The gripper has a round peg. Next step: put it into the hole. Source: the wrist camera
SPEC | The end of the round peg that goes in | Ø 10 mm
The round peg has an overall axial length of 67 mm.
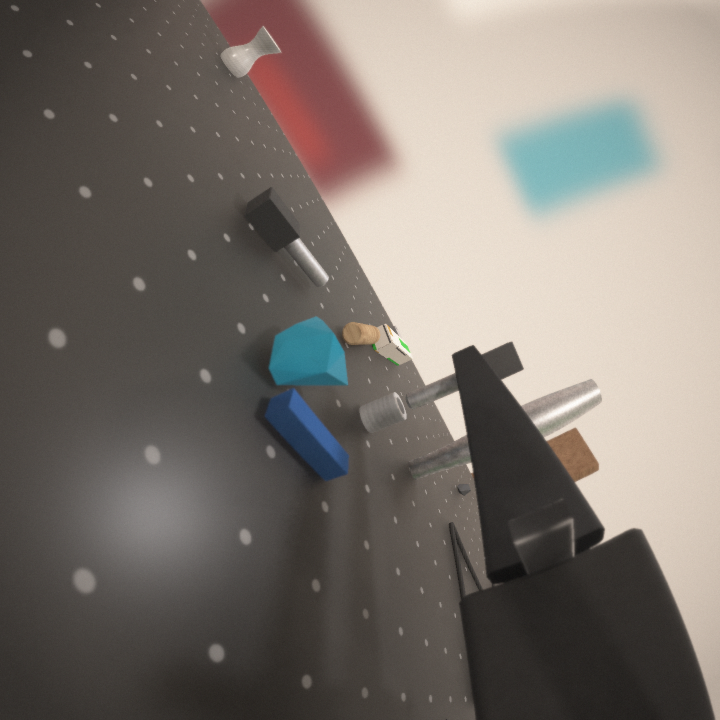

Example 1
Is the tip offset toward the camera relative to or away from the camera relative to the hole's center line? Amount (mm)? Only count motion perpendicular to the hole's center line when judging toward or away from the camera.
Can't tell exactly from this view: probably between 9.0 mm toward and 3.0 mm away. A closer look or another angle would help.
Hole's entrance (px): [400, 405]
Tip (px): [407, 402]
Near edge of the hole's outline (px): [398, 406]
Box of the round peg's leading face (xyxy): [405, 397, 410, 408]
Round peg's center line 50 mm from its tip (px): [488, 367]
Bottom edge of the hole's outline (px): [404, 414]
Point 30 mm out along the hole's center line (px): [448, 385]
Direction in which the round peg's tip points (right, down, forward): [-0.89, 0.40, 0.23]
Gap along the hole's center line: 4.5 mm
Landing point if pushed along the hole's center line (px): [400, 405]
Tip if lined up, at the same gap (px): [407, 402]
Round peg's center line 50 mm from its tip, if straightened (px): [488, 367]
